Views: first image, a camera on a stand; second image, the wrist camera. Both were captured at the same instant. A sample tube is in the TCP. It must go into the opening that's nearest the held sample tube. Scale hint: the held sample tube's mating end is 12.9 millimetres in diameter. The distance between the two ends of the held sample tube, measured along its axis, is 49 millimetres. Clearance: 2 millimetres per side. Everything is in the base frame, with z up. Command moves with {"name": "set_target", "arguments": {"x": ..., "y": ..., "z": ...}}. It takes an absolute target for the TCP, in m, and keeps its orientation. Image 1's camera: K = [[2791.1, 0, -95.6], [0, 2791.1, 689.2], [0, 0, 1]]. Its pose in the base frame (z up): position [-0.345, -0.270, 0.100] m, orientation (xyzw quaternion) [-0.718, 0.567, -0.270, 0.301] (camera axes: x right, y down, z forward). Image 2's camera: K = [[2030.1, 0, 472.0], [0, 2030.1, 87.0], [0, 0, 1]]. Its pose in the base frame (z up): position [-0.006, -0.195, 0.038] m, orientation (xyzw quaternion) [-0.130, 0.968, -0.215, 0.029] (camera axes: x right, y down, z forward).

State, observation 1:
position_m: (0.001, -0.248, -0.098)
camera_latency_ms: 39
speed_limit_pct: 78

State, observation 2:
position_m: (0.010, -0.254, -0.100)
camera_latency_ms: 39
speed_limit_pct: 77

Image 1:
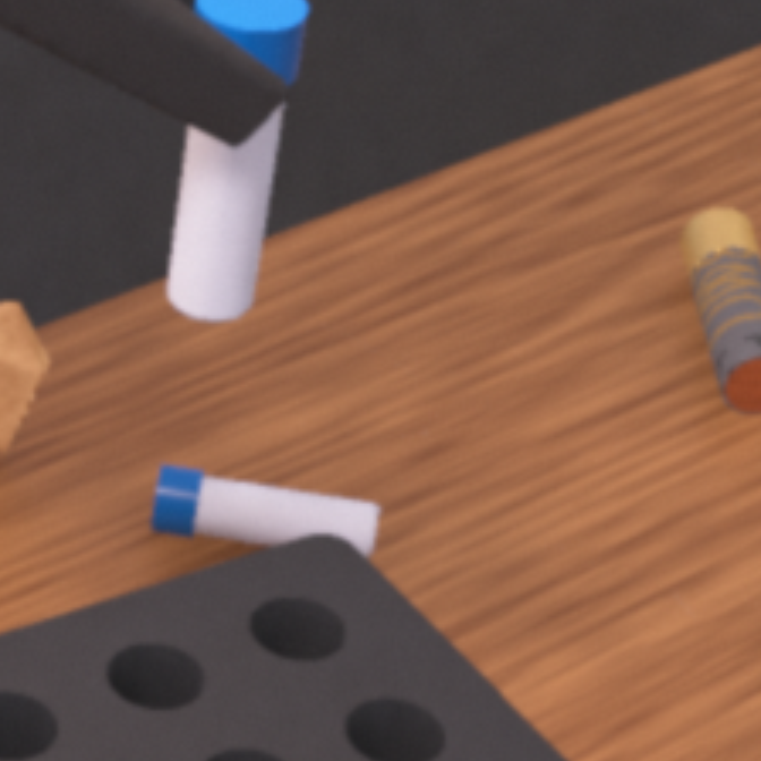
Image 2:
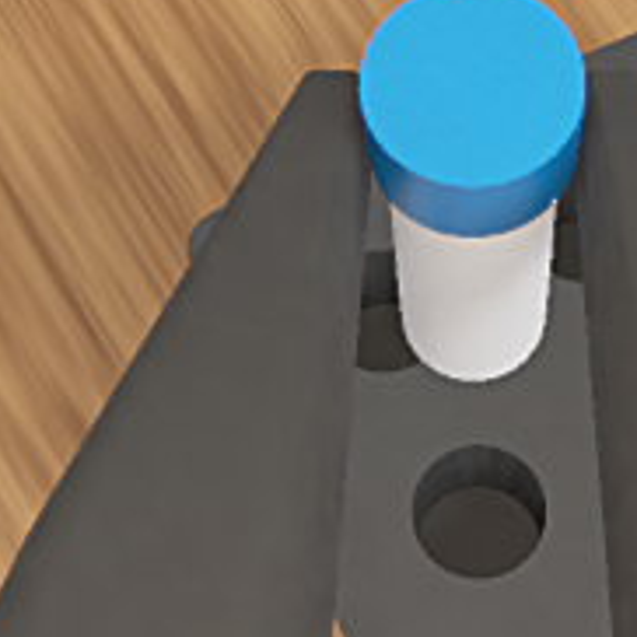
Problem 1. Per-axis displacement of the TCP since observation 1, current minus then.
(0.009, -0.006, -0.002)
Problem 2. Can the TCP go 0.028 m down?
{"name": "set_target", "arguments": {"x": 0.010, "y": -0.254, "z": -0.128}}
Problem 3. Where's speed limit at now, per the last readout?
77%
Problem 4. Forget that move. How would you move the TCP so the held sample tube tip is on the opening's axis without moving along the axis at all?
{"name": "set_target", "arguments": {"x": 0.009, "y": -0.254, "z": -0.100}}
